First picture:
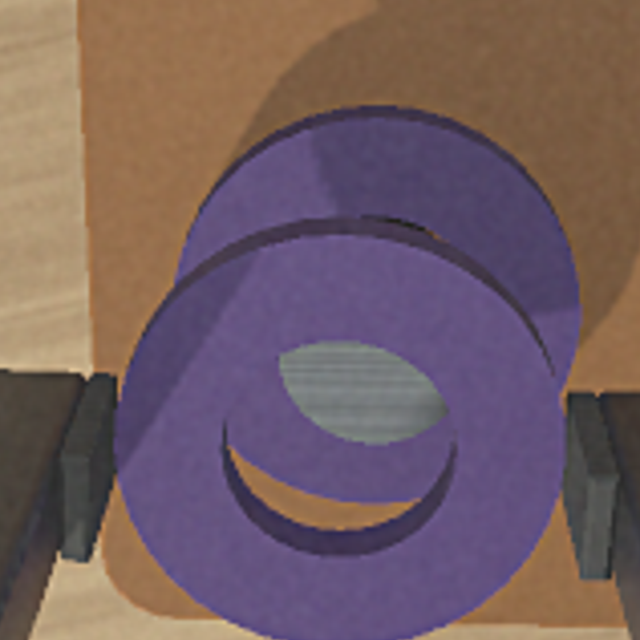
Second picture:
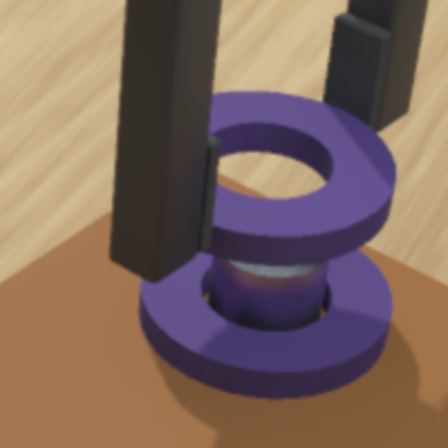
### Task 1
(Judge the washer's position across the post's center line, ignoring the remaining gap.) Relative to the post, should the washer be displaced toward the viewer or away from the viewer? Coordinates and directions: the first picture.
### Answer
Toward the viewer
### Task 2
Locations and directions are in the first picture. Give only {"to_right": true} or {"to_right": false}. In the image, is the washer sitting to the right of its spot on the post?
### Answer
{"to_right": false}
